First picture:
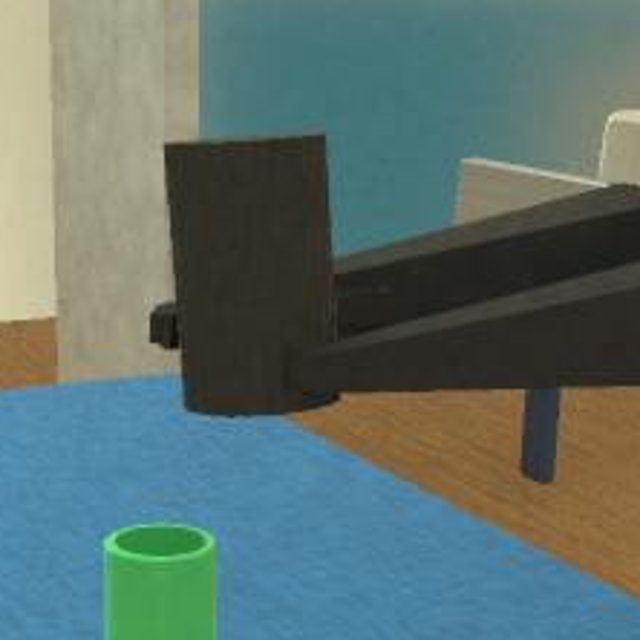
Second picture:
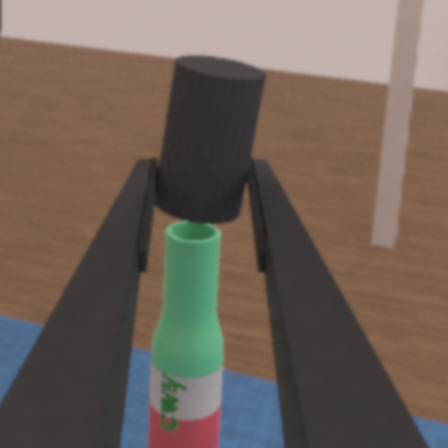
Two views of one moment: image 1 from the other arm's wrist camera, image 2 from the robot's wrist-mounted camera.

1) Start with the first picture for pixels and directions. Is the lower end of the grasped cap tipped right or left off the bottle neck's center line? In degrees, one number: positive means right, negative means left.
5
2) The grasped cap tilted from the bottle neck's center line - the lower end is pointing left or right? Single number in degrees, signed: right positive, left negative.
5
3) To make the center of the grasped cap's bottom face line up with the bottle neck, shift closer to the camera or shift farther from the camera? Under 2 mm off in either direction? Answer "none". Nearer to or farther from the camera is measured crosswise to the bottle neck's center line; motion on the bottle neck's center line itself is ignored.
Closer
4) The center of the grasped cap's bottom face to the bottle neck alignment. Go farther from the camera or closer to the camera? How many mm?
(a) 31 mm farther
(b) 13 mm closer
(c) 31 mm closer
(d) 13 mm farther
b
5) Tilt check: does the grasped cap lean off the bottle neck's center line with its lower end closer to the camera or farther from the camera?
Closer
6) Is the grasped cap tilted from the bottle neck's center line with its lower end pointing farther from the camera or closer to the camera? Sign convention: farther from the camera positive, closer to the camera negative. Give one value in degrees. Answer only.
-5
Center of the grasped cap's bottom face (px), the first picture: (262, 402)
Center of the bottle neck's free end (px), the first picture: (160, 540)
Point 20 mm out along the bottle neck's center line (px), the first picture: (160, 367)
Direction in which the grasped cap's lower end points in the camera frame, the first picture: [0.06, 0.96, 0.27]
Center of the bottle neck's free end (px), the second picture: (193, 231)
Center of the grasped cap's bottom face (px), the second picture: (196, 206)
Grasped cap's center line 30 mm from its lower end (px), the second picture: (220, 67)
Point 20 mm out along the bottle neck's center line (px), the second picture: (196, 149)
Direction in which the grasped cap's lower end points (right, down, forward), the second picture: [-0.16, 0.95, 0.28]
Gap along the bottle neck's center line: 13 mm
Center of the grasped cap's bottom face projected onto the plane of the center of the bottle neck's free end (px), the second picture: (194, 263)
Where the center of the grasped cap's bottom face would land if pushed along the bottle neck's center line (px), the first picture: (260, 507)
